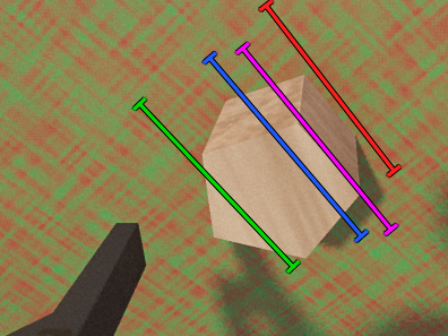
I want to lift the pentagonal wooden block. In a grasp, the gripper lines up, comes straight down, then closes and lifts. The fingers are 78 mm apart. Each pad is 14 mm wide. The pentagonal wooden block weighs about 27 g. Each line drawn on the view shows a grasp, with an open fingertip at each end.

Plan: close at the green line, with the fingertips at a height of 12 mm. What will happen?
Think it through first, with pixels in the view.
Open fingertips: [139, 103] and [293, 266]
Way in: clear.
The fingers overlap it by 23 mm from their tips.
They only catch its edge, so the first finger pushes it aside.
Answer: A finger catches its edge, and pushes it aside.
